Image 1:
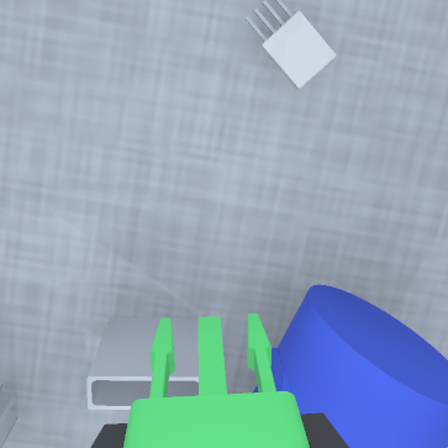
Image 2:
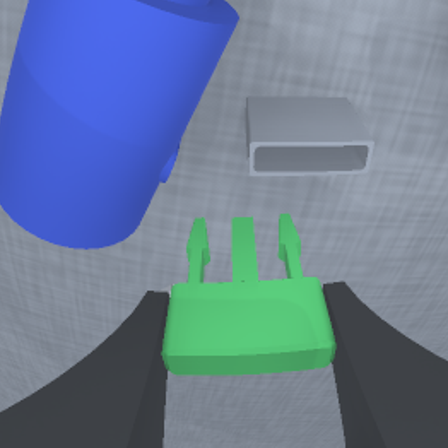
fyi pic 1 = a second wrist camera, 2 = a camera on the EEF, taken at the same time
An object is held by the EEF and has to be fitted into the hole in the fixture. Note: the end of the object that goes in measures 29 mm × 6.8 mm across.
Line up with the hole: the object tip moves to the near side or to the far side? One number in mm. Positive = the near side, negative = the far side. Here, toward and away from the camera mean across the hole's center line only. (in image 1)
-22
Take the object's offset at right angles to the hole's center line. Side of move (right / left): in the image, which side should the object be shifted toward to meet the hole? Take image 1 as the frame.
Left
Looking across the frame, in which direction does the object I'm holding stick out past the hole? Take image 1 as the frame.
To the right.
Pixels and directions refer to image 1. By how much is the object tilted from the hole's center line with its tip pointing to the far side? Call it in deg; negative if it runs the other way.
-4
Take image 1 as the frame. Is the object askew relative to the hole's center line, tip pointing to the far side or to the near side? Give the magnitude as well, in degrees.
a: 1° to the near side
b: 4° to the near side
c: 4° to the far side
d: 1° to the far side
b
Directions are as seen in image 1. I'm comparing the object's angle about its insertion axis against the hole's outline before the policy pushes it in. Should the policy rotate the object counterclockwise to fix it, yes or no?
No.
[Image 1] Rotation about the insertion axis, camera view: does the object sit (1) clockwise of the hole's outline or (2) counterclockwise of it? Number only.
2
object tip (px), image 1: (209,326)
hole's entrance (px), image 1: (145,393)
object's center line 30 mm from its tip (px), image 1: (214,429)
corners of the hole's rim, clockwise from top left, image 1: (91,380), (200,381), (199,406), (91,405)
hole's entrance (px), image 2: (312,159)
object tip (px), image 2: (242,225)
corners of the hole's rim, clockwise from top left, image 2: (254,146), (369,145), (364,170), (253,172)
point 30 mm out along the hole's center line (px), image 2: (337,239)
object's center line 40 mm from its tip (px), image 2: (248,341)
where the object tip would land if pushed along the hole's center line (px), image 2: (242,221)
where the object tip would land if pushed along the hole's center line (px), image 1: (209,323)
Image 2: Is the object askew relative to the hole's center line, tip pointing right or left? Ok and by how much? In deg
left, 1°
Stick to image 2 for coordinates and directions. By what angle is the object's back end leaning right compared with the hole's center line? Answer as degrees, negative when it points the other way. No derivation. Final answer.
+1
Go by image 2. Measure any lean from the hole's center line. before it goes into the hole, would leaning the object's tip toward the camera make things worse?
no
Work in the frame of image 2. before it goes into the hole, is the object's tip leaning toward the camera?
no
